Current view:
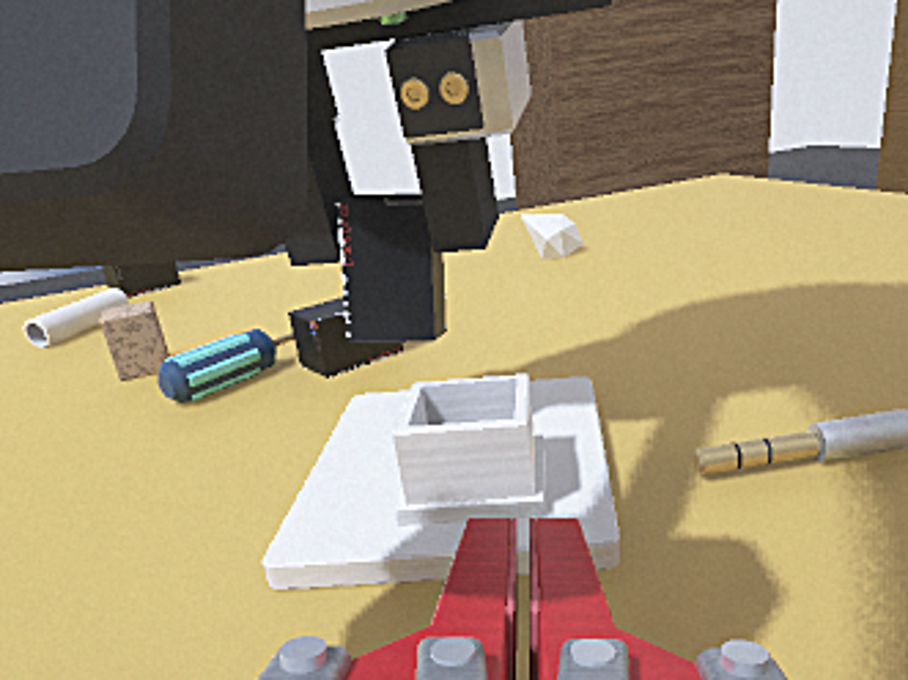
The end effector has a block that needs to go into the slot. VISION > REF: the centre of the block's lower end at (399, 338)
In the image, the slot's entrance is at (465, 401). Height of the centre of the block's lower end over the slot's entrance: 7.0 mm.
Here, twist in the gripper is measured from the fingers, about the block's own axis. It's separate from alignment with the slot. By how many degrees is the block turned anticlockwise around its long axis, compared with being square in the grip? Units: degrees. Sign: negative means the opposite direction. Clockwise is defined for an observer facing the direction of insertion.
8
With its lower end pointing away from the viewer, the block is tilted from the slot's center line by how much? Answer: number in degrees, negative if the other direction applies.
-12
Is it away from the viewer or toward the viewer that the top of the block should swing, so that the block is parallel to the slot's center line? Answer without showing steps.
toward
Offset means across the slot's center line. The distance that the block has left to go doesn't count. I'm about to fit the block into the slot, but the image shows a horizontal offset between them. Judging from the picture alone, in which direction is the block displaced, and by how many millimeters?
Left, 13.0 mm.
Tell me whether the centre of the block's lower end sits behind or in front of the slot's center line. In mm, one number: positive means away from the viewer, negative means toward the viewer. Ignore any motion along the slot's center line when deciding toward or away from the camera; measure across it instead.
30.4
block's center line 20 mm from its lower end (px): (394, 256)
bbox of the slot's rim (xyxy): [406, 378, 516, 427]
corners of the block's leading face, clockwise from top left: (350, 343), (369, 335), (444, 333), (433, 341)
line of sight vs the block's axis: 85°
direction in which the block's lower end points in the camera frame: [0.02, 0.97, 0.23]
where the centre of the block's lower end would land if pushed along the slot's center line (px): (403, 364)
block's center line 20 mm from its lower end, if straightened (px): (385, 259)
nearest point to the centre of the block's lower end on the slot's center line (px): (461, 371)
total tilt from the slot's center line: 14°
